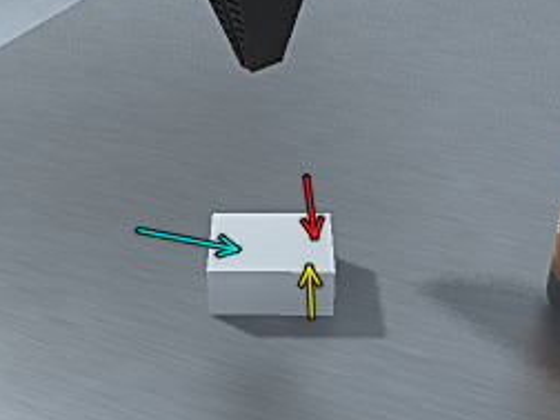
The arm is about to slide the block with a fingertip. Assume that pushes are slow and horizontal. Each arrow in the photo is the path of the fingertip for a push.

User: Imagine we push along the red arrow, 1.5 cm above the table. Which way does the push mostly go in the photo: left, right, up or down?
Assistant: down

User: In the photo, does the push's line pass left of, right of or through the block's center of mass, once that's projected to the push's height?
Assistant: Right of it

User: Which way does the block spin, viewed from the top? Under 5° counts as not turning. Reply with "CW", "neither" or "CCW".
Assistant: CW
